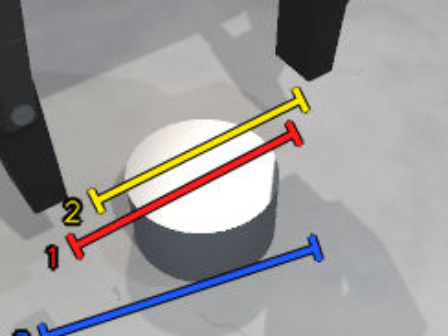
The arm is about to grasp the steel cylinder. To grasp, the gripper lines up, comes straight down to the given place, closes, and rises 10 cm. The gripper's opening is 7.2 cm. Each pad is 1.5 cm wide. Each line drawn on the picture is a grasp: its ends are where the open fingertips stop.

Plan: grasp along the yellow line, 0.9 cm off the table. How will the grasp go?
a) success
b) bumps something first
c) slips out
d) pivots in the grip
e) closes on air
c
